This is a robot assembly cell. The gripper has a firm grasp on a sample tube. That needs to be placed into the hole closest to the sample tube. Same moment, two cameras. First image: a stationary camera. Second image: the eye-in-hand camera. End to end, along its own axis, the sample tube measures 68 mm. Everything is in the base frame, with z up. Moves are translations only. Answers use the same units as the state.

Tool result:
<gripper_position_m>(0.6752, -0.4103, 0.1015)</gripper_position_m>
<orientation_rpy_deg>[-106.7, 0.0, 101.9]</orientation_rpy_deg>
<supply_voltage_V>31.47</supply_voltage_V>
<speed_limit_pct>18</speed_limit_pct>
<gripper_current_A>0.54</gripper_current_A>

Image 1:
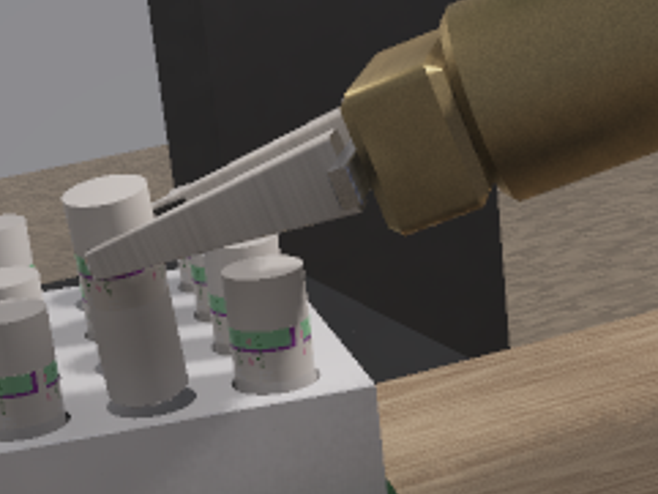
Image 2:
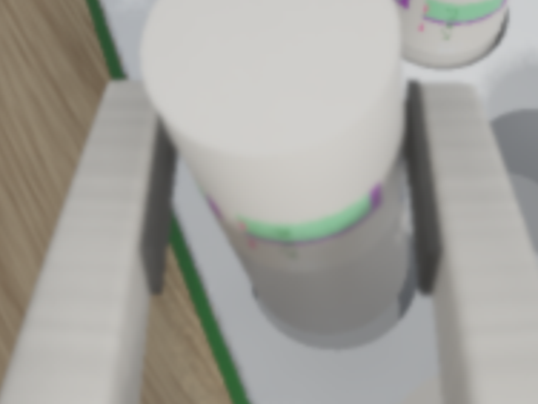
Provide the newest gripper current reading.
0.54 A
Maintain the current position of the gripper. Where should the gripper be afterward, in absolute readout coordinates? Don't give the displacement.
(0.6752, -0.4103, 0.1015)
